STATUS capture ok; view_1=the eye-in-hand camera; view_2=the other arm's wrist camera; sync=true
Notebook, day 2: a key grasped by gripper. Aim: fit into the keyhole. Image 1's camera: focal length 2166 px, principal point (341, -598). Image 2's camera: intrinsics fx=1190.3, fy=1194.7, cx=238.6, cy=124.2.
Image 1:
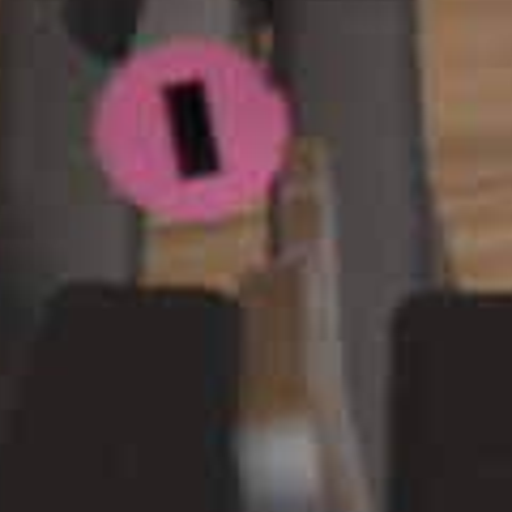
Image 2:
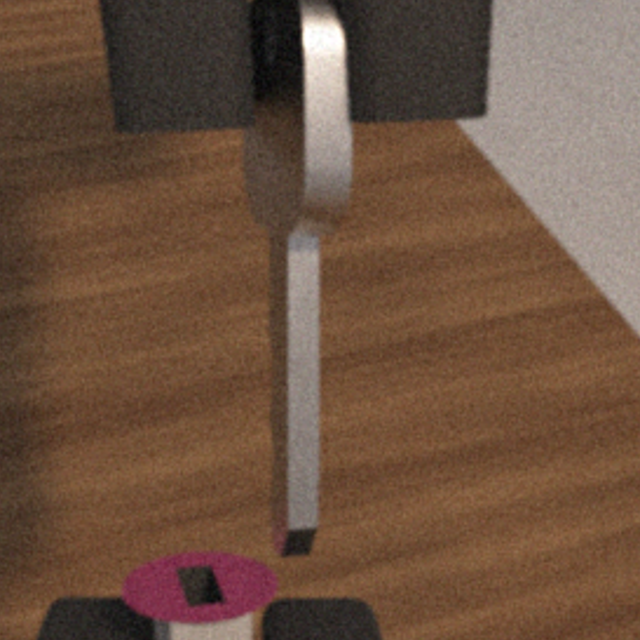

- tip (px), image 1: (304, 150)
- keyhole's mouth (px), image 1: (191, 129)
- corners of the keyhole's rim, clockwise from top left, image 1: (158, 84), (204, 76), (224, 174), (179, 182)
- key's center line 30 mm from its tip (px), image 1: (310, 440)
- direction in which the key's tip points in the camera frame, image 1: [-0.03, -0.14, 0.99]
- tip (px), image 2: (291, 551)
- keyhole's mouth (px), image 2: (200, 585)
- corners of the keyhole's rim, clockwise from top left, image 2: (174, 568), (210, 564), (226, 603), (188, 607)
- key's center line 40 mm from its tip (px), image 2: (292, 40)
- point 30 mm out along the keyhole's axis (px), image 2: (190, 206)
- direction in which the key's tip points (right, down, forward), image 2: [0.00, 1.00, 0.03]
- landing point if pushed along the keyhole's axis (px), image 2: (292, 583)
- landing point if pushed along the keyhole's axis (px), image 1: (304, 130)

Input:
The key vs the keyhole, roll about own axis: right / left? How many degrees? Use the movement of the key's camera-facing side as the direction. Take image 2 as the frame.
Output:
right, 2°

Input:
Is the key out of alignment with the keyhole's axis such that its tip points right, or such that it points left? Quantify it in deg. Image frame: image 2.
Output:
left, 1°

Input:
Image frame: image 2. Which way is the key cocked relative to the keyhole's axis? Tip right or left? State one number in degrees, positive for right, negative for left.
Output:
-1

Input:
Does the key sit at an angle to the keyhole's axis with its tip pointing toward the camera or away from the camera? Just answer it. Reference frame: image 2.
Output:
toward

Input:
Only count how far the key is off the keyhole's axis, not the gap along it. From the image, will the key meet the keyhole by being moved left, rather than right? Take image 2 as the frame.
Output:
Yes

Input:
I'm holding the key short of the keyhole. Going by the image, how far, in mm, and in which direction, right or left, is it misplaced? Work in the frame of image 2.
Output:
7 mm, right

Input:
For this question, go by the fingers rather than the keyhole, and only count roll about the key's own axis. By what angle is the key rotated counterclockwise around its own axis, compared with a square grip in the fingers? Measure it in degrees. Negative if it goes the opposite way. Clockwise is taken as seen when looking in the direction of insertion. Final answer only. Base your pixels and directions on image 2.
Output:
+13
